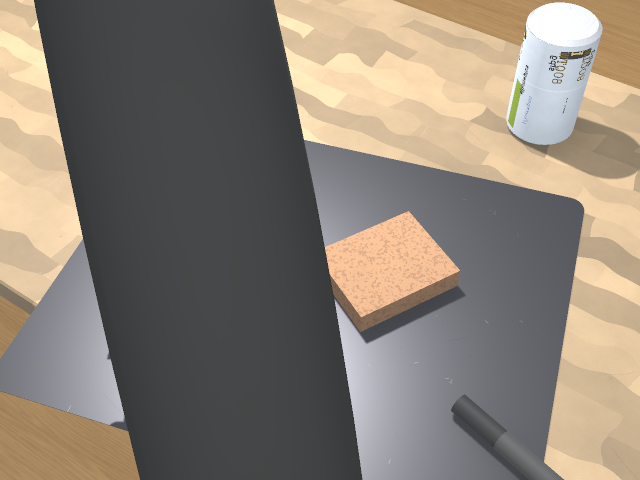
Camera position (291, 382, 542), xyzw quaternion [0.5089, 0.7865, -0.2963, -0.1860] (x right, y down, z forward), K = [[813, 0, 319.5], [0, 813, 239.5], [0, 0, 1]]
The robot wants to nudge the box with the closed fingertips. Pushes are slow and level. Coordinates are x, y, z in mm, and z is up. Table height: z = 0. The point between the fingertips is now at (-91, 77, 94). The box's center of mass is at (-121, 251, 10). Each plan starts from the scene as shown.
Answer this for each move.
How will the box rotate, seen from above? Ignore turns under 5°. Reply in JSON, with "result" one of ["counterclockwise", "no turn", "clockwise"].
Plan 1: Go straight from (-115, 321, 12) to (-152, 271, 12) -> {"result": "counterclockwise"}
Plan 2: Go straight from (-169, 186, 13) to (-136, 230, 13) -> {"result": "no turn"}
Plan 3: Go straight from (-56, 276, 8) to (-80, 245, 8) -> {"result": "clockwise"}
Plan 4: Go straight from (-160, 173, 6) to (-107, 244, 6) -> {"result": "counterclockwise"}
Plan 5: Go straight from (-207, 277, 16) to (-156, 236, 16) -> {"result": "counterclockwise"}
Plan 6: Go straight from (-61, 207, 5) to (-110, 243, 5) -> {"result": "no turn"}
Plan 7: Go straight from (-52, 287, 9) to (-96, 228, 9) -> {"result": "clockwise"}
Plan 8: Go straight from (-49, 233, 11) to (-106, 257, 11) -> {"result": "counterclockwise"}
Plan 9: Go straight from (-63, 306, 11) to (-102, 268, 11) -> {"result": "no turn"}
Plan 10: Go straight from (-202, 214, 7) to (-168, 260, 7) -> {"result": "clockwise"}
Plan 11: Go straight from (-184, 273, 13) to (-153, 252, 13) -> {"result": "counterclockwise"}
